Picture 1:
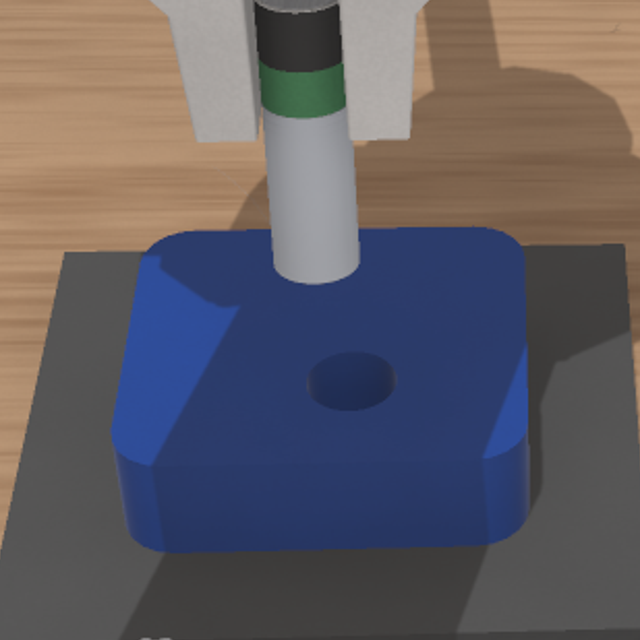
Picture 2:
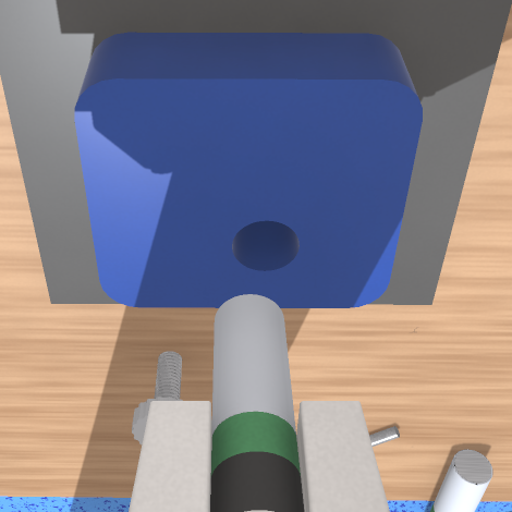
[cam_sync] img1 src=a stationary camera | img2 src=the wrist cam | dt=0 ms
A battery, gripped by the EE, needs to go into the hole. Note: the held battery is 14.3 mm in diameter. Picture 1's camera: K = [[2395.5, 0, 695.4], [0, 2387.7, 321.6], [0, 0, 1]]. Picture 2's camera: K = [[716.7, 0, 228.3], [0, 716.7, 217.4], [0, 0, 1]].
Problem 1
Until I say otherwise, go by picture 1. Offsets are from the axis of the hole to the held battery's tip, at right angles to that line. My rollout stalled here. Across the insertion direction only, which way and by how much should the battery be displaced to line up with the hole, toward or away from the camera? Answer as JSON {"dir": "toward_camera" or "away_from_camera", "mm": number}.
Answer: {"dir": "toward_camera", "mm": 2.3}

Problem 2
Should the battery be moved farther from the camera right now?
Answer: No

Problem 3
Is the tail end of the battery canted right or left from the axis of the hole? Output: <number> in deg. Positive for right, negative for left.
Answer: 1

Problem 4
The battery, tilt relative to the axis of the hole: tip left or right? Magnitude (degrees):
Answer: left, 1°

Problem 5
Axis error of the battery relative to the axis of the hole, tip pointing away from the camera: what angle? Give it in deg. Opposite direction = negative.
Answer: -8

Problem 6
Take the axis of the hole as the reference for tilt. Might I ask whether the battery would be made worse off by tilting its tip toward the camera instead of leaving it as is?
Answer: Yes

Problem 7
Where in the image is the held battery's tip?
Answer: (317, 263)

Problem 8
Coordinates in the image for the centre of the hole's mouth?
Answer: (351, 381)

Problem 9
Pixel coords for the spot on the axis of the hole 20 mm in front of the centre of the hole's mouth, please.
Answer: (344, 292)

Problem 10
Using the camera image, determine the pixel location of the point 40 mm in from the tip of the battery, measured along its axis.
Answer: (302, 48)

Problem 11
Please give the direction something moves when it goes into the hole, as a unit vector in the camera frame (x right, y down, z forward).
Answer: [-0.04, 0.77, 0.64]

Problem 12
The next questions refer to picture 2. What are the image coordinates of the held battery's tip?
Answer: (249, 320)

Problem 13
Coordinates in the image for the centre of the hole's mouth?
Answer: (265, 246)

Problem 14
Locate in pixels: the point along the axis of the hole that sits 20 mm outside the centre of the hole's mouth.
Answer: (269, 309)

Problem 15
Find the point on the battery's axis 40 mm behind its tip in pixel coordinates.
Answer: (255, 485)

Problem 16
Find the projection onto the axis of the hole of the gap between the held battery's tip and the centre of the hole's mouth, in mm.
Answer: 24.9 mm

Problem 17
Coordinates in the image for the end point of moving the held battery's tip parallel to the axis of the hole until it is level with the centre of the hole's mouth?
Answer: (246, 240)

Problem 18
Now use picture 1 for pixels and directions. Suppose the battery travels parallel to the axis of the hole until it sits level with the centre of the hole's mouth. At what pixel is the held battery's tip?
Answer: (326, 374)
